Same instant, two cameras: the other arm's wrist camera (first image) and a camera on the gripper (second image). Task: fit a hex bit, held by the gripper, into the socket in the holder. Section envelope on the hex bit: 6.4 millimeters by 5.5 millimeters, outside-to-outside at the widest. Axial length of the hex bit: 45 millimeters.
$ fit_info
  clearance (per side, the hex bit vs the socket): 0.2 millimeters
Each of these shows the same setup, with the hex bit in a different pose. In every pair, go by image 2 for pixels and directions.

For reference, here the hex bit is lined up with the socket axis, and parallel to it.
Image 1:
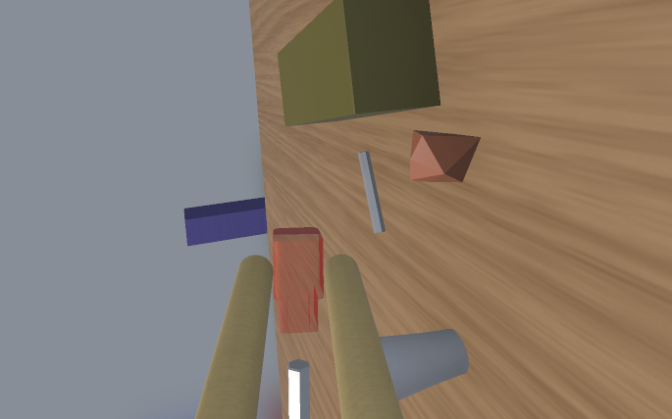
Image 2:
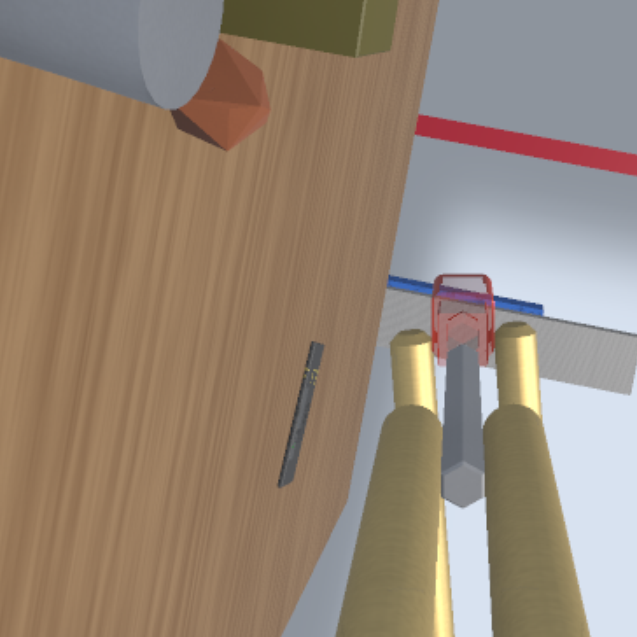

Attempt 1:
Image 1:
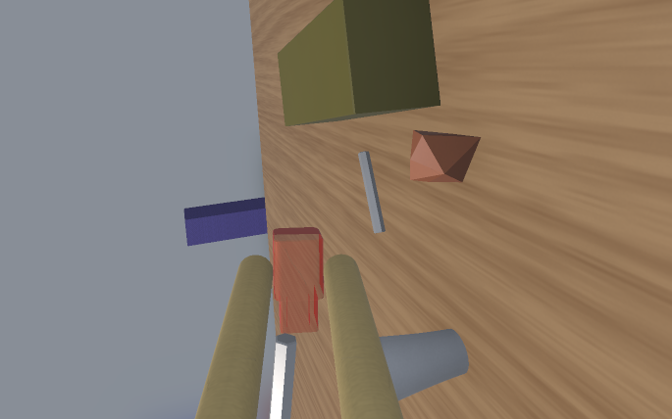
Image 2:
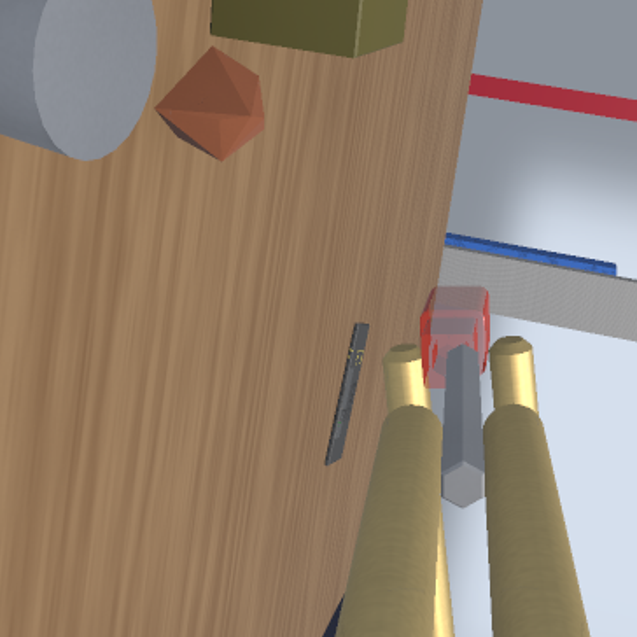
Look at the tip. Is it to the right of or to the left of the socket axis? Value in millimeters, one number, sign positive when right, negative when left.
2
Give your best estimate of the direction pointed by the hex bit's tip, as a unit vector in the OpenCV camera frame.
[-0.02, -0.13, 0.99]

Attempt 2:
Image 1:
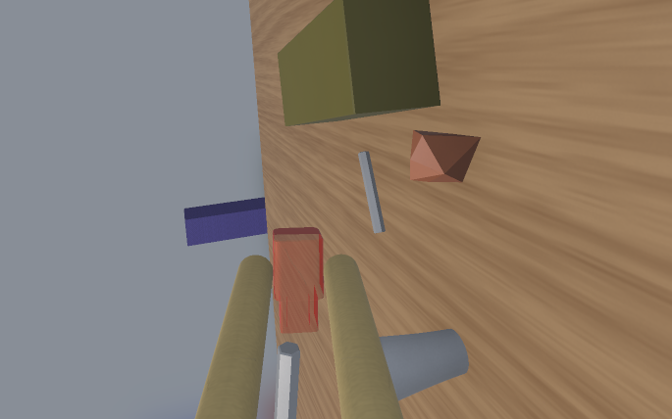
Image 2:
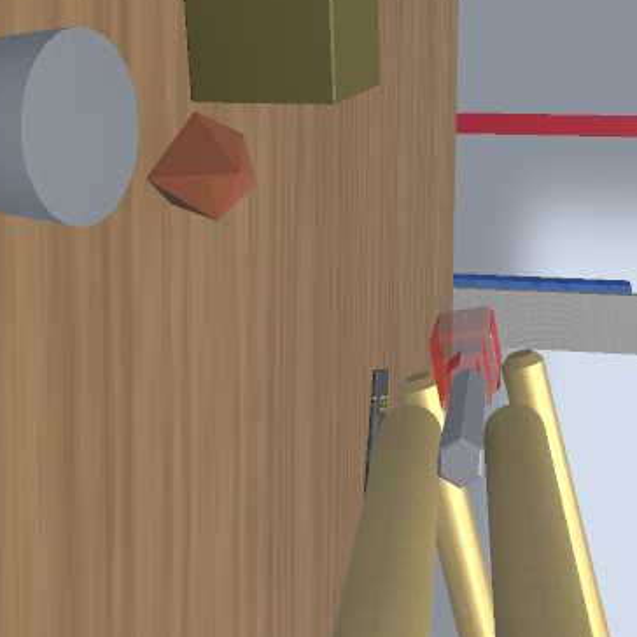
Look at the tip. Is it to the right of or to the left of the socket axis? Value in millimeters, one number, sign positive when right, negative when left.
2
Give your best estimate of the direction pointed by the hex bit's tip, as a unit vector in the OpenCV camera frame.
[0.02, 0.03, 1.00]

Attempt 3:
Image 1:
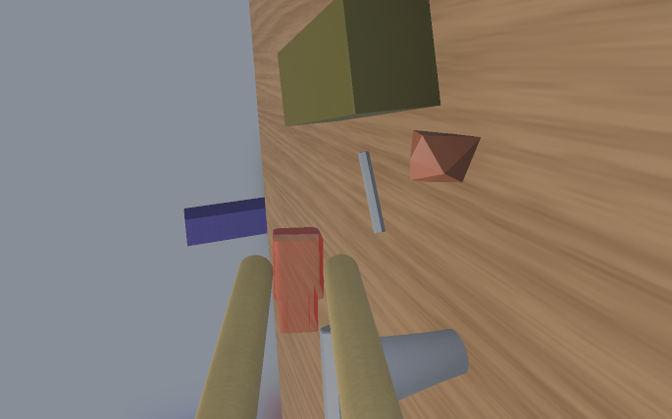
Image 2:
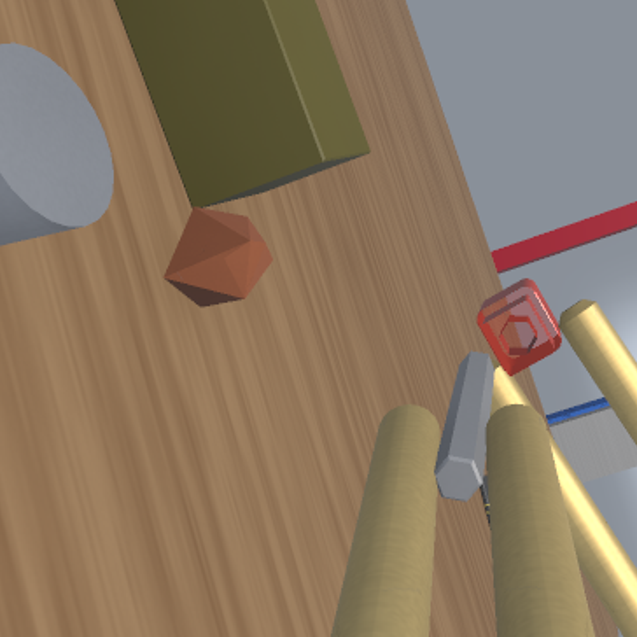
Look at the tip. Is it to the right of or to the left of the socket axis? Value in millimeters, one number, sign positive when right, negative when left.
-7
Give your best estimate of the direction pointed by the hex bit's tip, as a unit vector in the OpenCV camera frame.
[0.05, -0.09, 0.99]

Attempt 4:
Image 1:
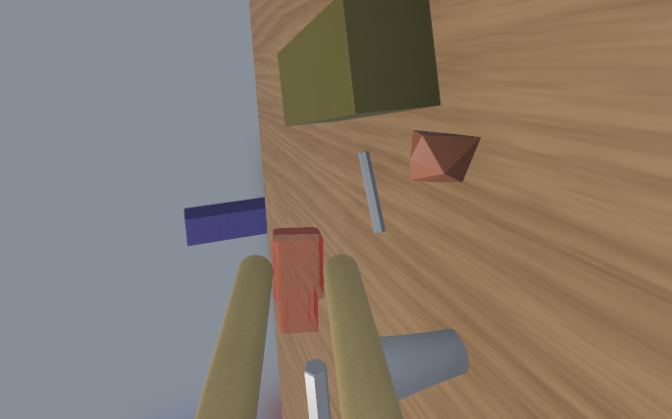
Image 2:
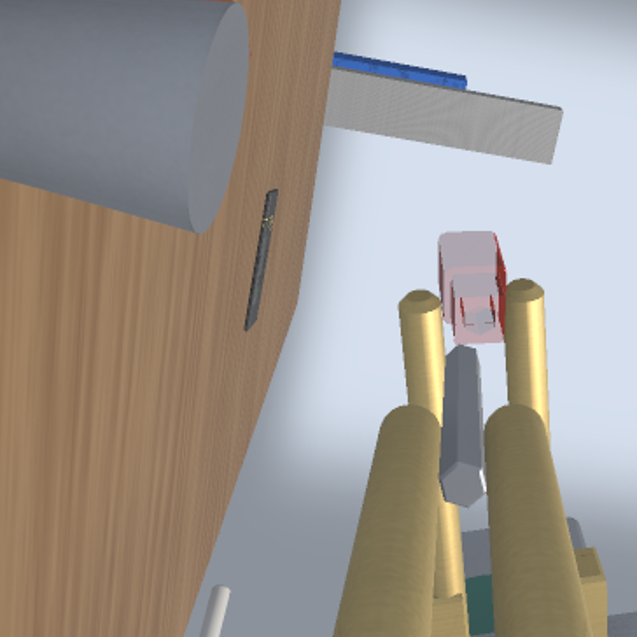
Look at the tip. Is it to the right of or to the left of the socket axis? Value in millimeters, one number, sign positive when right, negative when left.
-4
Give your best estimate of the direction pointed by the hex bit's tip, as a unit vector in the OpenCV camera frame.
[-0.02, -0.13, 0.99]
